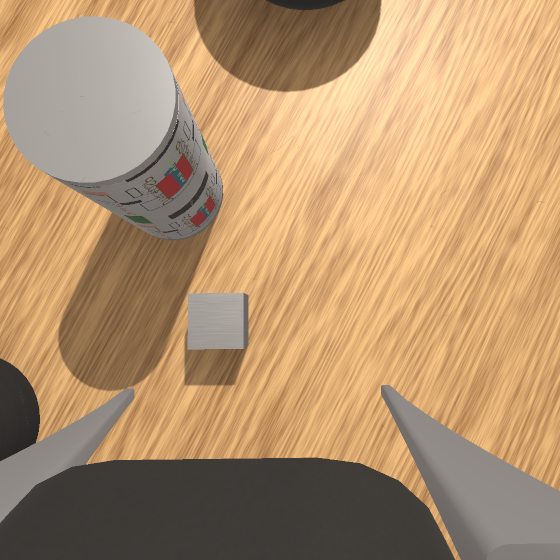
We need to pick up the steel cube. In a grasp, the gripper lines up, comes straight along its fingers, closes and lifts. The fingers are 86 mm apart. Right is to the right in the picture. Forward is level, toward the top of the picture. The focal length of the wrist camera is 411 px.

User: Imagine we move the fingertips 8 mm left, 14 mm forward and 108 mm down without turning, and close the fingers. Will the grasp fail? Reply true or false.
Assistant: true

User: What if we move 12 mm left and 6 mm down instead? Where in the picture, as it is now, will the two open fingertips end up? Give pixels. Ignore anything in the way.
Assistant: [107, 389] and [343, 386]

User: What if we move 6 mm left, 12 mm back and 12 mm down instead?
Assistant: [129, 419] and [358, 416]

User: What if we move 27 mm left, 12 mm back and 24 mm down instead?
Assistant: [89, 412] and [301, 409]

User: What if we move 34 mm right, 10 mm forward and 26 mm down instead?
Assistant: [240, 357] and [449, 354]

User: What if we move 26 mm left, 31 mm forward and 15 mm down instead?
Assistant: [86, 304] and [304, 300]
